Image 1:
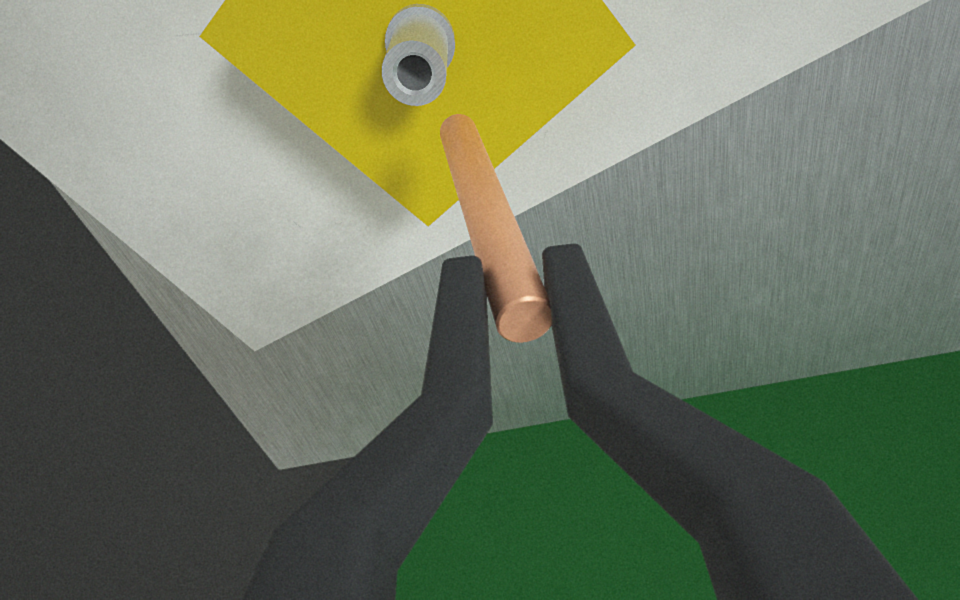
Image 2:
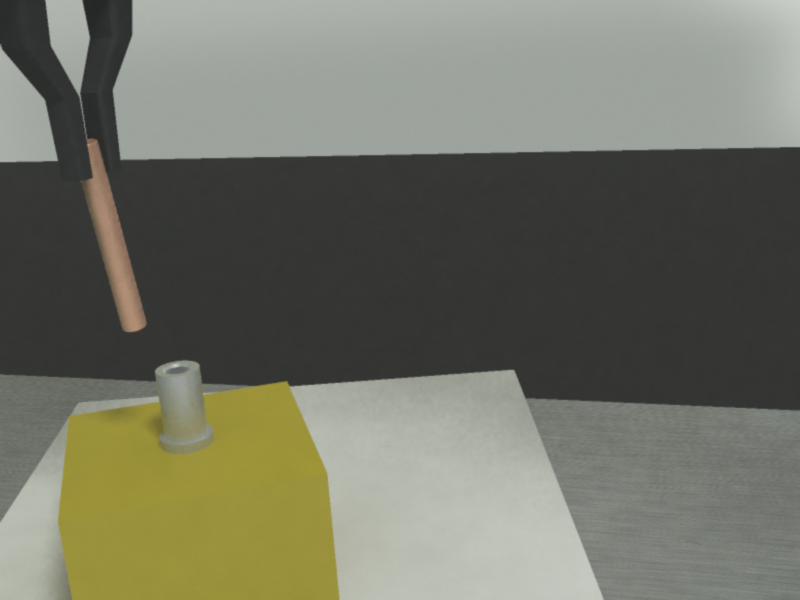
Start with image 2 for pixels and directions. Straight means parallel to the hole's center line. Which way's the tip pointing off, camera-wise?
Away from the camera.

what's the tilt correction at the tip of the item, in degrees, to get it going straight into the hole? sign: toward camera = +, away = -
+6°

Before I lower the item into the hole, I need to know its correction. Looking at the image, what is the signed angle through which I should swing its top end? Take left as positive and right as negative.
-6°

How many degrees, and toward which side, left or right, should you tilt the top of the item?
6 degrees, right

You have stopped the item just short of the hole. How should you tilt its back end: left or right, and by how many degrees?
Right, 6°

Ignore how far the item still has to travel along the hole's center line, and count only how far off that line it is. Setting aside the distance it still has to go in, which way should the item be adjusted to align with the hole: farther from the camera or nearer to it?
Farther

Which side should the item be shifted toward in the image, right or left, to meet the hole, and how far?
Right, 13.2 mm

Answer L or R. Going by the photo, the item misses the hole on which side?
L
